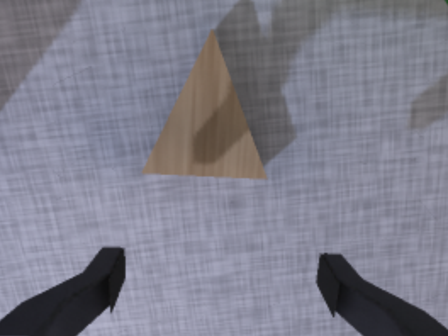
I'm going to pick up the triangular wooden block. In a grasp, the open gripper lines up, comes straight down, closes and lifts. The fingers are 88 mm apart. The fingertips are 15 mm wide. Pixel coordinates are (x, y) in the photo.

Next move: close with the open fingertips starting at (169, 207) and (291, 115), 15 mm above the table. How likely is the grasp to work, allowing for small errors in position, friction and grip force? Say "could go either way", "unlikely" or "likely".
could go either way
